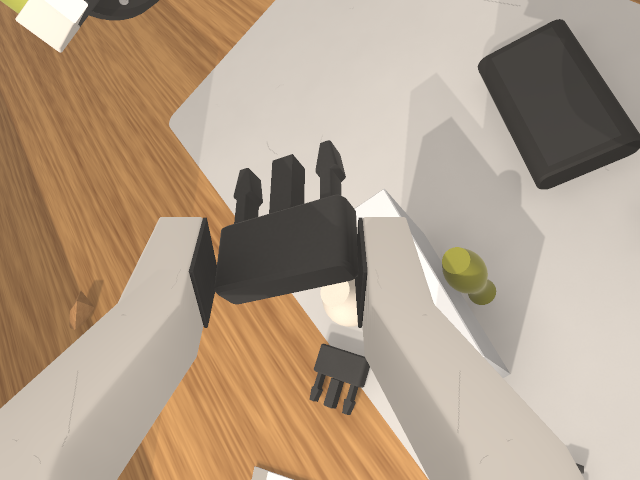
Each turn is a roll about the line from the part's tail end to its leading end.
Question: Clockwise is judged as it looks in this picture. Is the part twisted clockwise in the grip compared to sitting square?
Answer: no
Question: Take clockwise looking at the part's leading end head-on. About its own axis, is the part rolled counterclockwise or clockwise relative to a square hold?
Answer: clockwise
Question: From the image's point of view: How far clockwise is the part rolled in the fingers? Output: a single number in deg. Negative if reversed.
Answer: -26
